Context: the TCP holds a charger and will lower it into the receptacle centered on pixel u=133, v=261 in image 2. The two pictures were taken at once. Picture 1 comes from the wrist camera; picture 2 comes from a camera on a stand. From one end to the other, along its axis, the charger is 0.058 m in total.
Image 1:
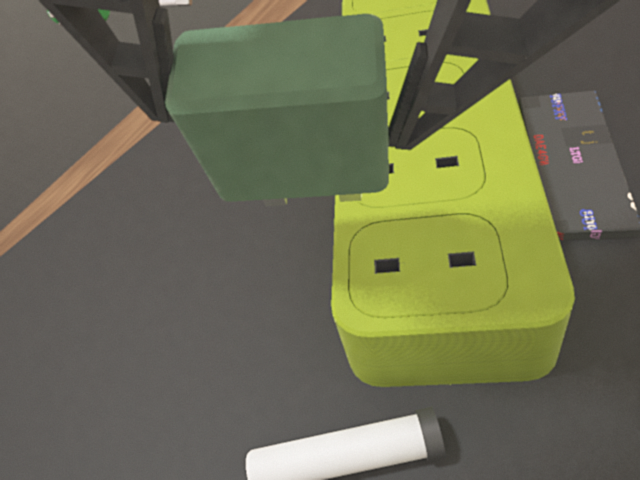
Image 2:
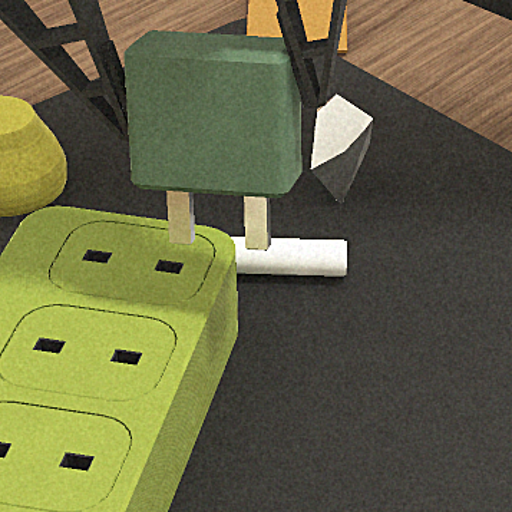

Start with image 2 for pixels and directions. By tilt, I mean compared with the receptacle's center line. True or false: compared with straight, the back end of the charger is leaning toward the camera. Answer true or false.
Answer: false
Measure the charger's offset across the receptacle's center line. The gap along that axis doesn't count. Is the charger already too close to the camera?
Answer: Yes
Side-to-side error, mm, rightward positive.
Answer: 25 mm
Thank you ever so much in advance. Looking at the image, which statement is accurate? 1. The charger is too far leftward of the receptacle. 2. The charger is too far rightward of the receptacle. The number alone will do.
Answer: 2
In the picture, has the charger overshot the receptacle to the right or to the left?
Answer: It has overshot to the right.
